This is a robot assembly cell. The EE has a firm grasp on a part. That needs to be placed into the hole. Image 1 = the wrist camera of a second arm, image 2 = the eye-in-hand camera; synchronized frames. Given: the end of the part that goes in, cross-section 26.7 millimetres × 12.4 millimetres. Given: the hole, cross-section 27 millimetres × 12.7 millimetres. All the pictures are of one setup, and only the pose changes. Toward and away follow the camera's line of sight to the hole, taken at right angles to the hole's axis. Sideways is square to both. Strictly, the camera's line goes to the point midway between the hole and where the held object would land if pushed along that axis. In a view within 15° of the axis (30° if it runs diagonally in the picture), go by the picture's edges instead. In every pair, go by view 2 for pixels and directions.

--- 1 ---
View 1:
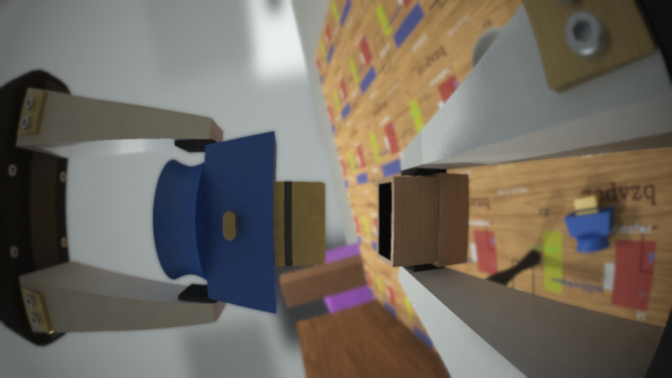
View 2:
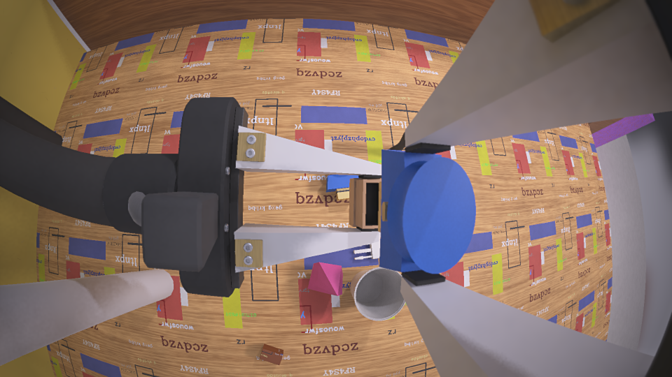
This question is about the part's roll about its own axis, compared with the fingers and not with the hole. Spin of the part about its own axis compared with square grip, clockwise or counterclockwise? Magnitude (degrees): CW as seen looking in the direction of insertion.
0.0°
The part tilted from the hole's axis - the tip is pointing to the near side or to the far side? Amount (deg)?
0.0°

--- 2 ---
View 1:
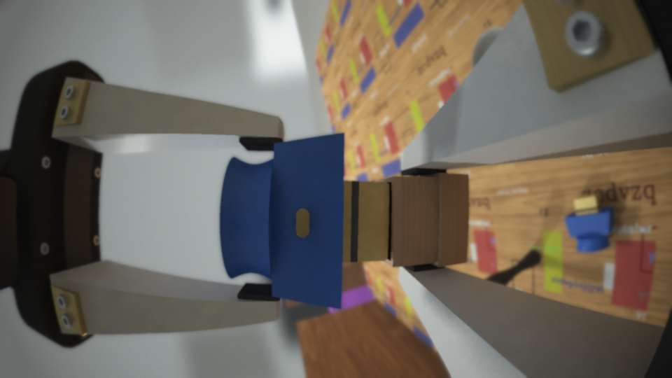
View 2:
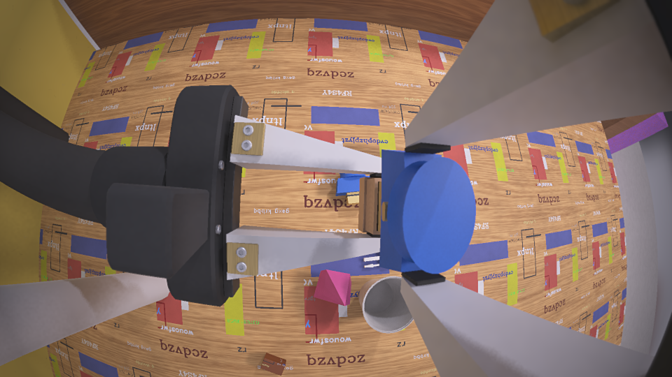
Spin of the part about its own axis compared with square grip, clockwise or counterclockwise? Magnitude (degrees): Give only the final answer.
0.0°
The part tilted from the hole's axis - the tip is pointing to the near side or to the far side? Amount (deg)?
2.7° to the near side

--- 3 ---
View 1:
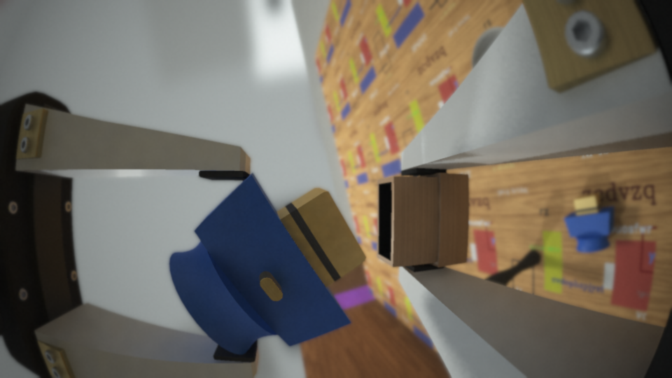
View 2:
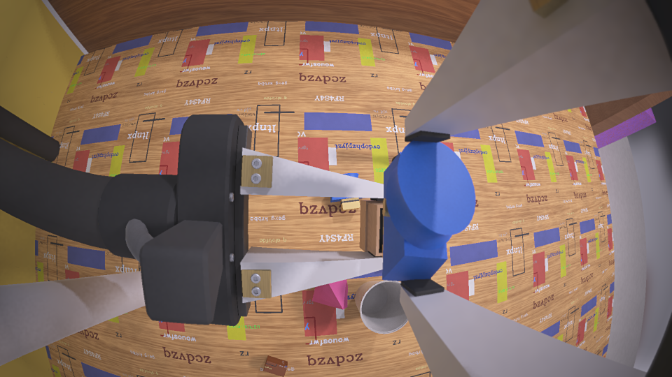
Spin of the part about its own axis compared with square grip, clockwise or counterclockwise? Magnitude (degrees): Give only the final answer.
9.5° clockwise
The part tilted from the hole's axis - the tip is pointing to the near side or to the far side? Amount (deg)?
16.0° to the far side

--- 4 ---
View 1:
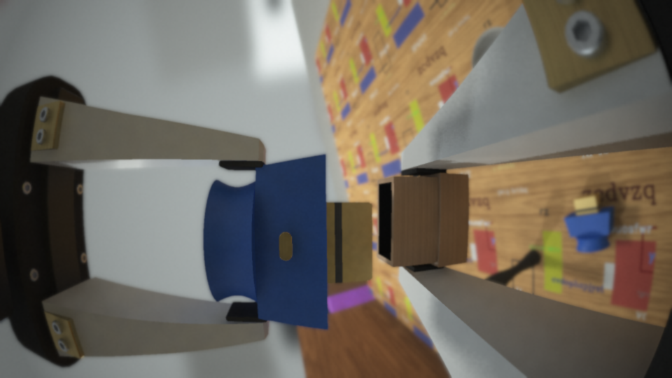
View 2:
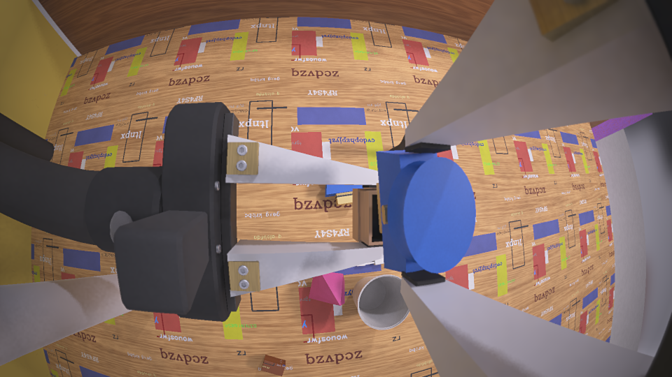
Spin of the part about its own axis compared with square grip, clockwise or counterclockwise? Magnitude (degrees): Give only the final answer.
5.5° counterclockwise
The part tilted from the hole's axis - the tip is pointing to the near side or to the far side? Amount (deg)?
0.0°

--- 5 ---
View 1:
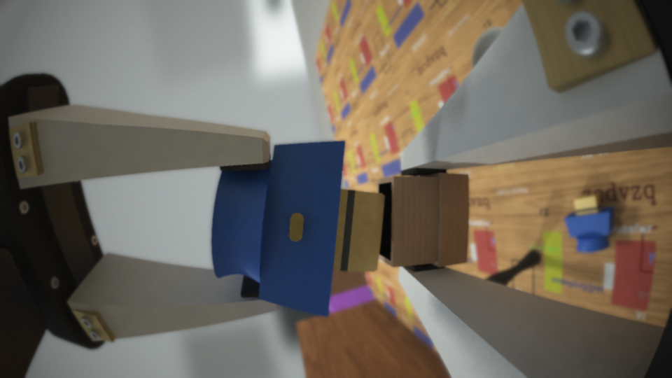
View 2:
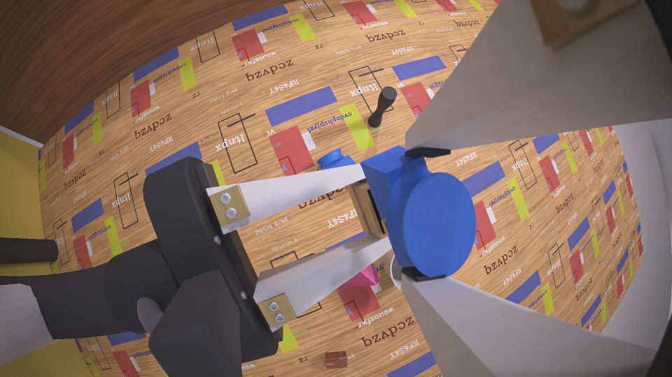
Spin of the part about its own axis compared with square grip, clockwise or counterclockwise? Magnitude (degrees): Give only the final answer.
25.4° counterclockwise
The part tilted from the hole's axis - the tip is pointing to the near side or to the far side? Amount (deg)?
3.5° to the near side

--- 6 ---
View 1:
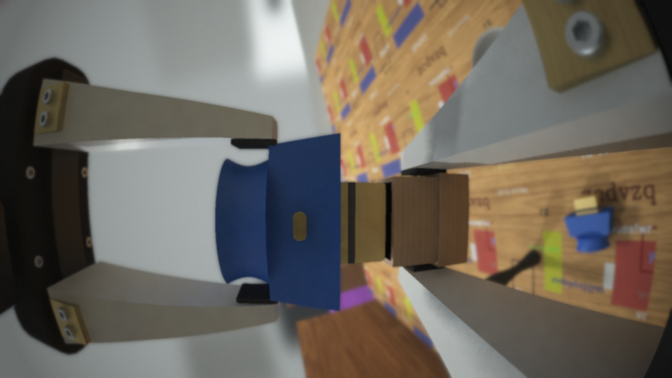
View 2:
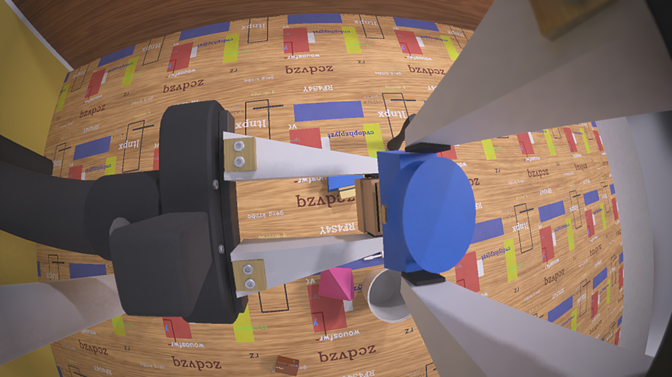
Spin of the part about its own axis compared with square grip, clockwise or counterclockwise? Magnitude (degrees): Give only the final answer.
5.3° counterclockwise
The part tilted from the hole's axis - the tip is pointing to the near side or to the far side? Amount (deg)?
0.0°
